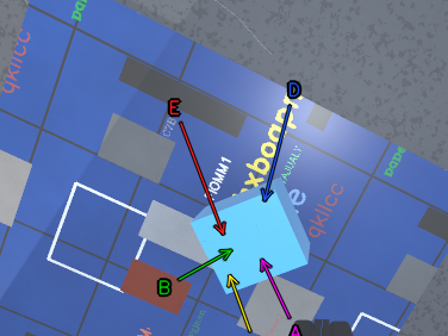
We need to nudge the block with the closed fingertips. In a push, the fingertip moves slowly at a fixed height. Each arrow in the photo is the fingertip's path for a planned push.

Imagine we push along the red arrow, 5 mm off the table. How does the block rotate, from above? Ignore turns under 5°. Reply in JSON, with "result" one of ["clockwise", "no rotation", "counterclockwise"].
{"result": "counterclockwise"}

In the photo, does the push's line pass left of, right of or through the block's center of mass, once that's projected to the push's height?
Left of it

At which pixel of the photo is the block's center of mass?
(254, 233)

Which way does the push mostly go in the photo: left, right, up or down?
down

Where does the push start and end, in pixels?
From (180, 122) to (223, 233)
